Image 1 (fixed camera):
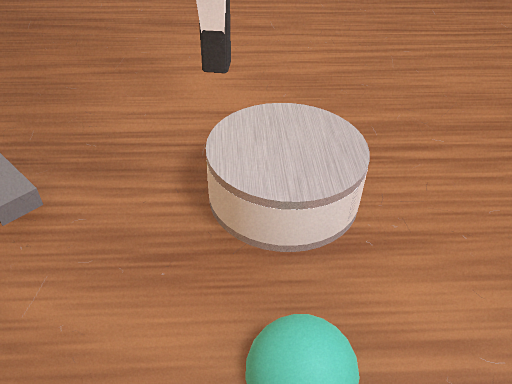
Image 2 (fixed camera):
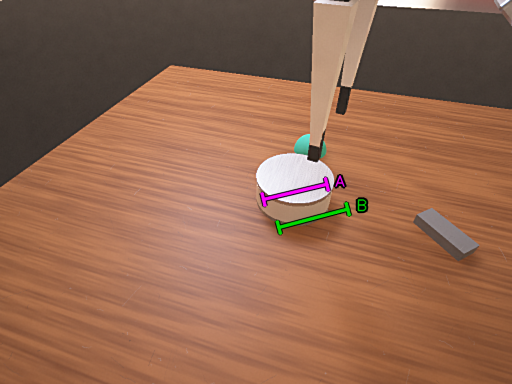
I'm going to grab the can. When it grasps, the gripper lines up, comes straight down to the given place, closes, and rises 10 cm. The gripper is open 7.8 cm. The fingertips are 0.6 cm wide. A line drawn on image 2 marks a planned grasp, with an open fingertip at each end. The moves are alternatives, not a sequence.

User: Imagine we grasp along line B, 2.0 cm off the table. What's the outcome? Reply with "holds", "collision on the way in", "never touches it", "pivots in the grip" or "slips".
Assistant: never touches it

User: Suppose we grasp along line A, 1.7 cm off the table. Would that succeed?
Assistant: No
